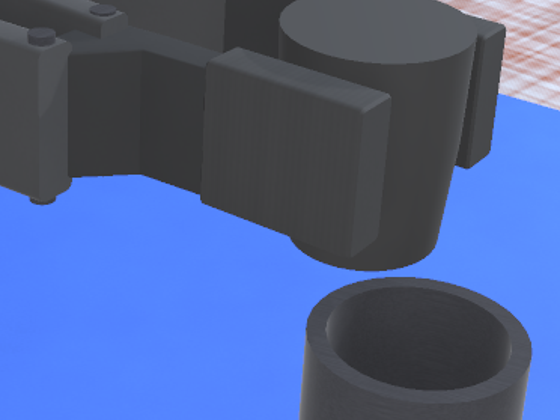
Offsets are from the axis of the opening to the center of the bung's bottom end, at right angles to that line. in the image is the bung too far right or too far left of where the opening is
too far left
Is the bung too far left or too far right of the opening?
left
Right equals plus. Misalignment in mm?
-12 mm
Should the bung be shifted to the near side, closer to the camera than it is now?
Yes
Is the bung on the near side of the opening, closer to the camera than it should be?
No
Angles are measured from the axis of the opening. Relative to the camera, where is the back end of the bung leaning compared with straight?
Toward the camera
